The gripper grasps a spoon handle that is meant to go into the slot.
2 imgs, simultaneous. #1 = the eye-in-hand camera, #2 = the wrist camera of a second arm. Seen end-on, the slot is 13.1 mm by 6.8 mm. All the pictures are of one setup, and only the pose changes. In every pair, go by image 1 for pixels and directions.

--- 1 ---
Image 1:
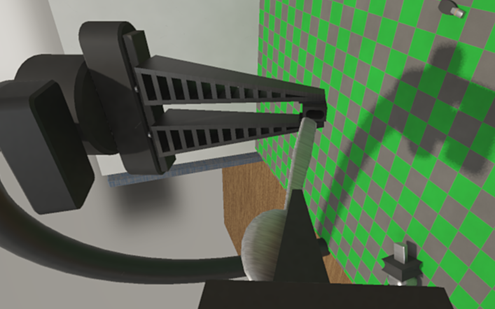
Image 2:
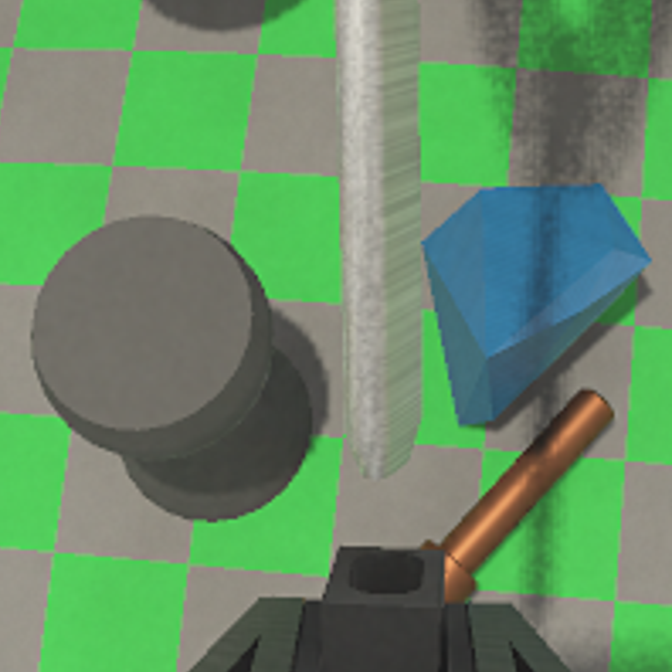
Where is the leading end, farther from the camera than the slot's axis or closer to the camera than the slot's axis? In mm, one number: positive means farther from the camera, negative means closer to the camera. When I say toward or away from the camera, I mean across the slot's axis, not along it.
-0.8

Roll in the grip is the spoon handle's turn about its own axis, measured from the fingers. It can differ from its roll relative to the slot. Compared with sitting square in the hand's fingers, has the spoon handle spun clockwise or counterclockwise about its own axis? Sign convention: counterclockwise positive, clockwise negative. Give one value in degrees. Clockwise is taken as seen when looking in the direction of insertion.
-21

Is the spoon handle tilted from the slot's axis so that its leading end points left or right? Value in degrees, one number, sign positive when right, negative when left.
6

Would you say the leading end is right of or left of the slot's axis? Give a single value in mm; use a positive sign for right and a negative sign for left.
-3.9

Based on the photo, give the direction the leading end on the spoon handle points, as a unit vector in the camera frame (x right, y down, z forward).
[0.12, -0.52, 0.84]

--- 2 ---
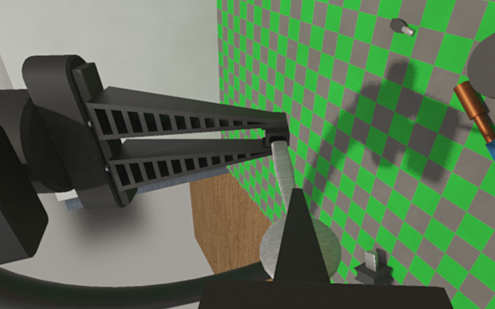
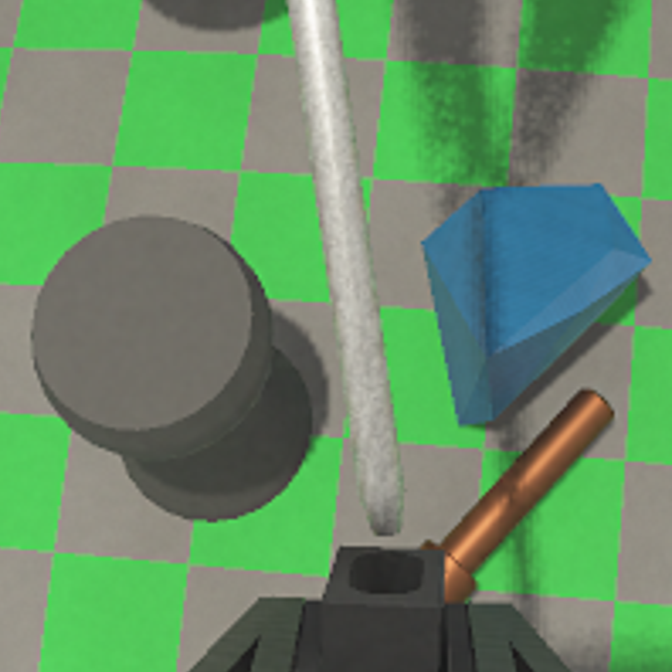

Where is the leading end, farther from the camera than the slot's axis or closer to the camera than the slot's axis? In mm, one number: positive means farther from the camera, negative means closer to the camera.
-0.1

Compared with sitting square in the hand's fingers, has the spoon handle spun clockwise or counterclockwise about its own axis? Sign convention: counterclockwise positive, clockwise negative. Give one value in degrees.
6

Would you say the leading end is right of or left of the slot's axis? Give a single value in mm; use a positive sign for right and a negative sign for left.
0.3

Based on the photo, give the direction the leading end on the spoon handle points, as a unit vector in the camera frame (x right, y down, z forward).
[-0.11, -0.40, 0.91]

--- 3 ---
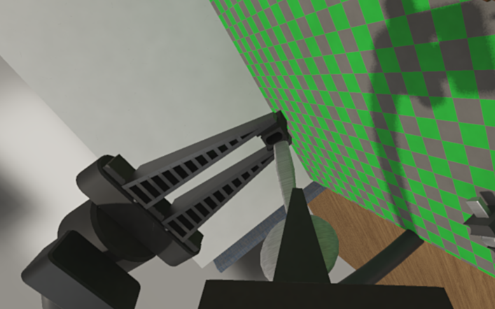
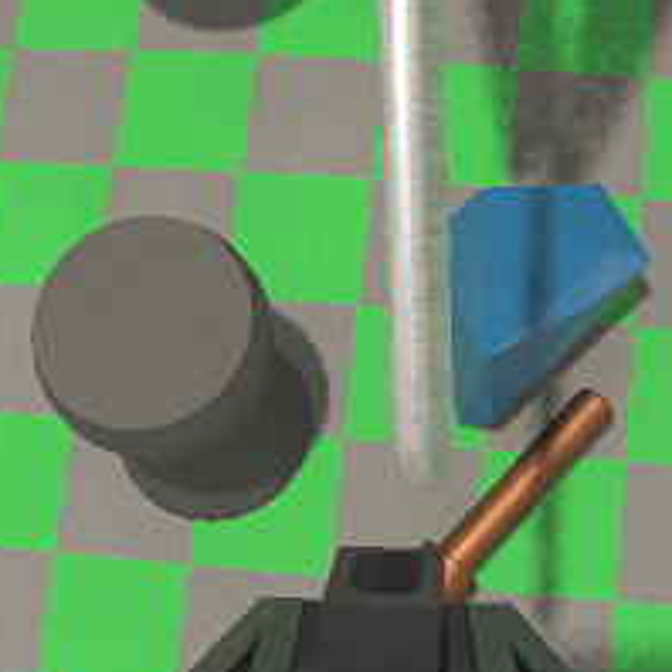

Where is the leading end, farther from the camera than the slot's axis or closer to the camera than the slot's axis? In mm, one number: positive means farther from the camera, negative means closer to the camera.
0.7

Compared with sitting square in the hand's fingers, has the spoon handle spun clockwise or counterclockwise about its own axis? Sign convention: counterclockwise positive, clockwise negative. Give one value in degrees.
18

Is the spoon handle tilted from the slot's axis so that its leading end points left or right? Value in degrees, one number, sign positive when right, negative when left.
-3

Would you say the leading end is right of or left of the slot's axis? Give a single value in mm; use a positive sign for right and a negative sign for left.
4.6

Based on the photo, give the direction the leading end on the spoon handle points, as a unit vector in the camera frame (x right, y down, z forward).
[-0.09, -0.40, 0.91]
